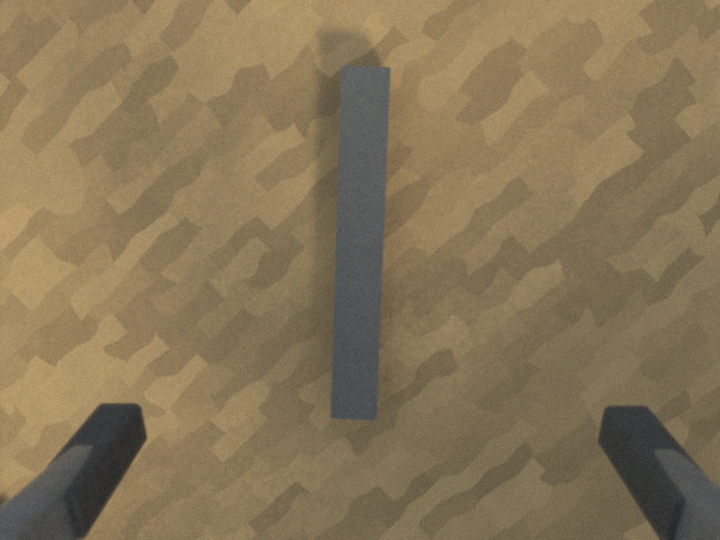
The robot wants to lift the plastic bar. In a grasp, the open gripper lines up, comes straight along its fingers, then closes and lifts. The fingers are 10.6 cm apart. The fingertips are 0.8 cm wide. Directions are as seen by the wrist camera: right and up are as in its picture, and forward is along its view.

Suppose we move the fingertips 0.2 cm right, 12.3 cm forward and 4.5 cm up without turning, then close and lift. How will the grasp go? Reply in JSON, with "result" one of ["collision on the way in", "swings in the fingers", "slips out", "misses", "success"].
{"result": "success"}
